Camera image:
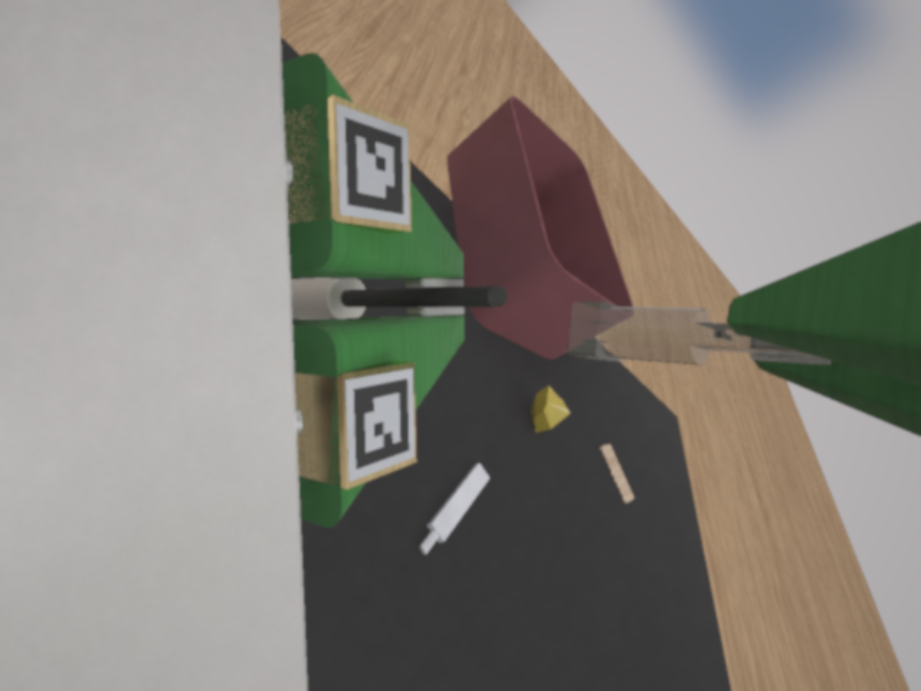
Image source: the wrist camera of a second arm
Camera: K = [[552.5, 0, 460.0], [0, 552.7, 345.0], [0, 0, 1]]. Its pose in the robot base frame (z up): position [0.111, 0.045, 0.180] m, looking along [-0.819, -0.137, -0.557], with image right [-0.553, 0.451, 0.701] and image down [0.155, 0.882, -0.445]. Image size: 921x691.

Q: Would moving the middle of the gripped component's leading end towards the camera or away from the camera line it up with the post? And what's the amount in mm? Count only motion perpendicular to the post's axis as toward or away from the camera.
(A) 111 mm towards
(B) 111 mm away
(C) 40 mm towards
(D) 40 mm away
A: C

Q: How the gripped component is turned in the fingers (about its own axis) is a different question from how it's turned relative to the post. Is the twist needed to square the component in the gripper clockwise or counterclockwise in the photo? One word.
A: clockwise

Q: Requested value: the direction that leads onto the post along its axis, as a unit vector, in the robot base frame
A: [-0.05, -0.48, -0.88]

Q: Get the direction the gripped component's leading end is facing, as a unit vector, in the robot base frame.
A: [-0.15, -0.48, -0.87]

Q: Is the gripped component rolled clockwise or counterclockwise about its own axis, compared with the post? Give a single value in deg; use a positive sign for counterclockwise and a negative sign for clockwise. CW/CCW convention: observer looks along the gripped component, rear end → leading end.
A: -10

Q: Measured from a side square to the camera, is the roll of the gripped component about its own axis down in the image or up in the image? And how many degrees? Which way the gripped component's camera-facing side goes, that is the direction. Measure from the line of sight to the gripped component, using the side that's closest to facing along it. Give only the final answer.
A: up, 5°

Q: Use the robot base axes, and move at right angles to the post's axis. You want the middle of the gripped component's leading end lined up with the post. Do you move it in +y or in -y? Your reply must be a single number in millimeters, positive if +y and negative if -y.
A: -12

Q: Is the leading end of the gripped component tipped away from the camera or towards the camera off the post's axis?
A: away

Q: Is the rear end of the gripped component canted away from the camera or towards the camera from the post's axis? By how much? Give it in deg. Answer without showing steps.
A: towards, 6°

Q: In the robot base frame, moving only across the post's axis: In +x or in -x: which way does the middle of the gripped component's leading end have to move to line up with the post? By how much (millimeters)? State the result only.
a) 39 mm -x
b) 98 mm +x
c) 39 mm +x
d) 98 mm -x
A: c
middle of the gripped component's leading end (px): [585, 331]
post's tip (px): [500, 296]
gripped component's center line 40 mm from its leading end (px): [742, 338]
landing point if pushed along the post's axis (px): [577, 331]
